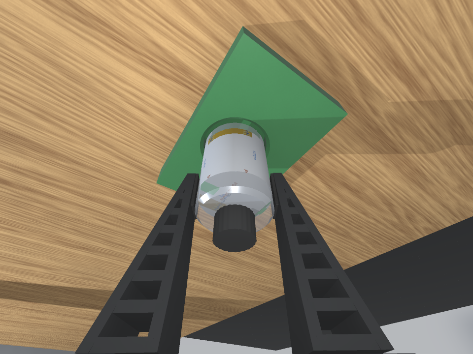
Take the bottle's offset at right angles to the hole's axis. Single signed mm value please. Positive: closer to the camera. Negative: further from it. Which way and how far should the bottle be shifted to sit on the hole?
-1.6
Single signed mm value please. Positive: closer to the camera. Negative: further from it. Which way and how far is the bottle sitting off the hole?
1.6
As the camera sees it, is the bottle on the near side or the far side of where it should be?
the near side
